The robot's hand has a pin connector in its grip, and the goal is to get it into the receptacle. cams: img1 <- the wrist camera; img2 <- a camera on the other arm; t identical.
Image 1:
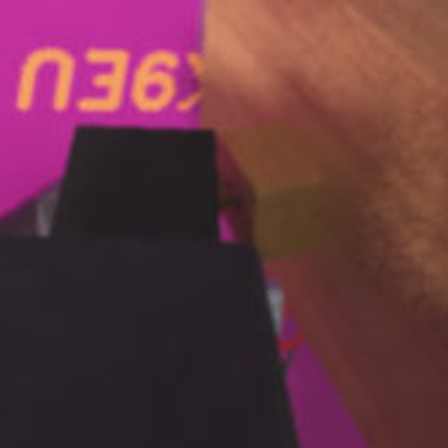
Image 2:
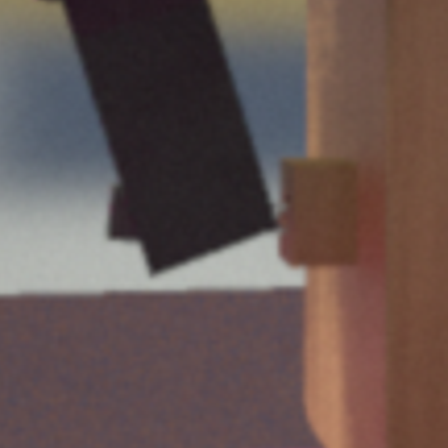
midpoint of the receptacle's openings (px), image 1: [233, 195]
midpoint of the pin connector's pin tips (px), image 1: [228, 191]
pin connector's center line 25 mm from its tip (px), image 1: [52, 234]
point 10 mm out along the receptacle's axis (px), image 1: [164, 208]
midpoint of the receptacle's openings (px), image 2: [286, 211]
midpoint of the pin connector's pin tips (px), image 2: [283, 218]
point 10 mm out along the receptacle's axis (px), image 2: [220, 214]
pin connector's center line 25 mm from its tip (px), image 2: [115, 210]
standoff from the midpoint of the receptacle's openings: 0.3 mm
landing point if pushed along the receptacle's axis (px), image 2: [285, 218]
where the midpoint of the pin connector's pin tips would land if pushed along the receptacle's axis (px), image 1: [230, 191]
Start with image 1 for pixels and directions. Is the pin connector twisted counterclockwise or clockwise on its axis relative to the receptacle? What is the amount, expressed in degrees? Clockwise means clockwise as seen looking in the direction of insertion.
Unclear from this view: probably between 13 degrees clockwise and 24 degrees counterclockwise. A closer look or another angle would help.
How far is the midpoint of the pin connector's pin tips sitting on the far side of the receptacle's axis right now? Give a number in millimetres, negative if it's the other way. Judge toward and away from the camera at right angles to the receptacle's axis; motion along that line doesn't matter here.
+0.8
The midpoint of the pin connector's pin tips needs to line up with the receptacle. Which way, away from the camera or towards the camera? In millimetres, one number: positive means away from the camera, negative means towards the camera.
-0.8
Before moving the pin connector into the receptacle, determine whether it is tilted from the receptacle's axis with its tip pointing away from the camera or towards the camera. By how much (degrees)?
away, 4 degrees
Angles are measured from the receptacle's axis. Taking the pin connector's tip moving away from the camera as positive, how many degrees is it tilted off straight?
4°
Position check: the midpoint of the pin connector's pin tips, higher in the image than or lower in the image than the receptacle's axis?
higher
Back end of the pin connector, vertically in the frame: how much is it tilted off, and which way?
3°, down
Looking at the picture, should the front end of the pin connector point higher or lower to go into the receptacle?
lower
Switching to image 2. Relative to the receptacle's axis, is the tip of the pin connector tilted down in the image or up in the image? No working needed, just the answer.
down
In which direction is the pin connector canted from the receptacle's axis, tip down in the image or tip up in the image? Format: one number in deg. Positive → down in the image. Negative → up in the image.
+5
